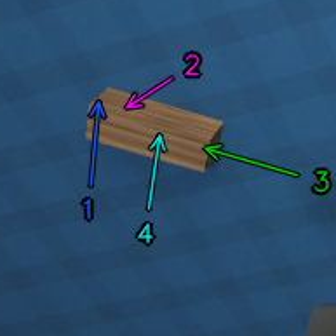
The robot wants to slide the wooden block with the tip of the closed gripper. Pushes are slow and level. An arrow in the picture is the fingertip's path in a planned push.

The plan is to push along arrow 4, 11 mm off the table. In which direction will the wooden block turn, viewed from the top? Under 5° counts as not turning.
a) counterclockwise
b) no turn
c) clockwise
a
